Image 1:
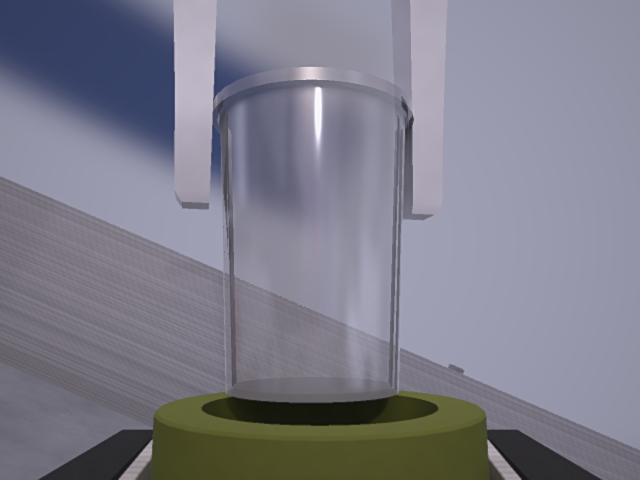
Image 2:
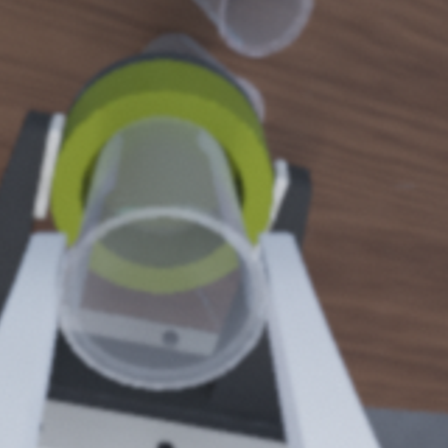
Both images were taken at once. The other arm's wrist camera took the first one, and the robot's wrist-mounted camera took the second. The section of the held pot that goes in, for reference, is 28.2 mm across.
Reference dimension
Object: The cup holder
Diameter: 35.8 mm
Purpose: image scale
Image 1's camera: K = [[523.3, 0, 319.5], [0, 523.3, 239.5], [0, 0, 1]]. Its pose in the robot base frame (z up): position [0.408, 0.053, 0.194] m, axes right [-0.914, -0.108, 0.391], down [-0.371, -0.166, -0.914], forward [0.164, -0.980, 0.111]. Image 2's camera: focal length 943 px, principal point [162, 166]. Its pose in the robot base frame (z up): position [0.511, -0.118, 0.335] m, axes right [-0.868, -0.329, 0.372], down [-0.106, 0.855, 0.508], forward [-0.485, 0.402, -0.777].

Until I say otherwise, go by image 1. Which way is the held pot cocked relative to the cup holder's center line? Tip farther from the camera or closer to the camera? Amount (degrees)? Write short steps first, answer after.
If it were straight, the held pot would be seen about 84° from end-on
It's seen about 84° from end-on
Its back end leans 84 - 84 = 0°
Final answer: 0°

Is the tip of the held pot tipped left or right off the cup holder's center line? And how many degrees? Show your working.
Tip at [312, 390]
30 mm back along its center line: [312, 212]
If it were straight, that would be at [312, 212]
The difference has a component of 0.0 px right
At about 5.74 px/mm, that's 0.0 / 5.74 = 0.0 mm
Its back end leans asin(0.0 / 30) = 0° that way
Final answer: 0°

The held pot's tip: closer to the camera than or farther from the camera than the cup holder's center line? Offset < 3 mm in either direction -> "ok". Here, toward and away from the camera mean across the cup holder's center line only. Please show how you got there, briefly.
Image 1: tip at [312, 390], cup holder at [320, 404]
Image 2: tip at [162, 177], cup holder at [162, 197]
Let g be the gap along the axis, d the offset away from image 1's camera, and s the offset to the right in image 1
s ≈ -1.2 mm
In image 1 it looks 2.2 mm out along the axis: 0.99 g + 0.14 d = 2.2
In image 2 it looks -4.3 mm out along the axis: 0.46 g - 0.87 d + 0.19 s = -4.3
Solving: g = 1.5 mm, d = 5.4 mm
Final answer: farther
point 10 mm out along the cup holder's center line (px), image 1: [320, 338]
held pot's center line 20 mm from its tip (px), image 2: [162, 222]
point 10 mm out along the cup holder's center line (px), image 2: [162, 219]
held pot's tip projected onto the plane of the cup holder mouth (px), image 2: [162, 174]
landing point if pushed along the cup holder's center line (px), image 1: [312, 399]
